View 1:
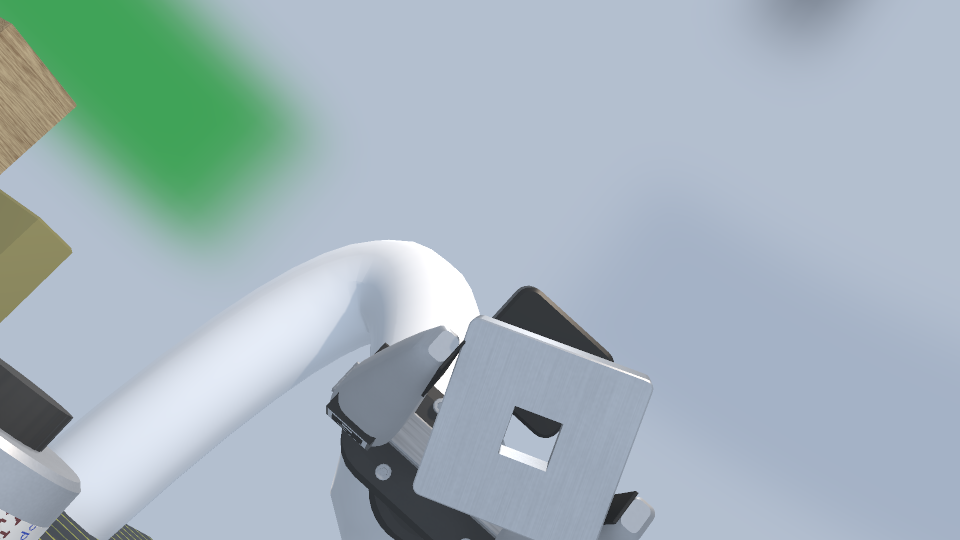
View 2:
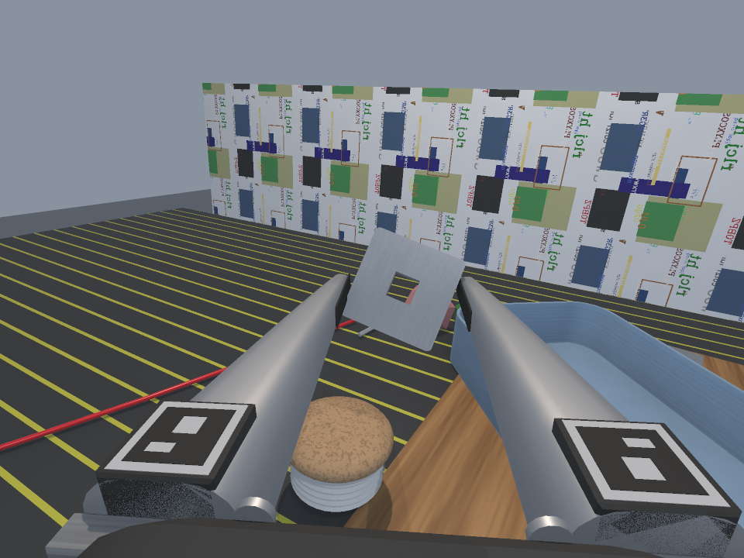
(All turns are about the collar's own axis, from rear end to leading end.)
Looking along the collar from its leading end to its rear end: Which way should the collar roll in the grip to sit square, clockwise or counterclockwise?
clockwise

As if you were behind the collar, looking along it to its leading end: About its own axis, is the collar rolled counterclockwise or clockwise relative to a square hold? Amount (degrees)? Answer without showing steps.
clockwise, 21°

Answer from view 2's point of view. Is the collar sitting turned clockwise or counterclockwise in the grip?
clockwise
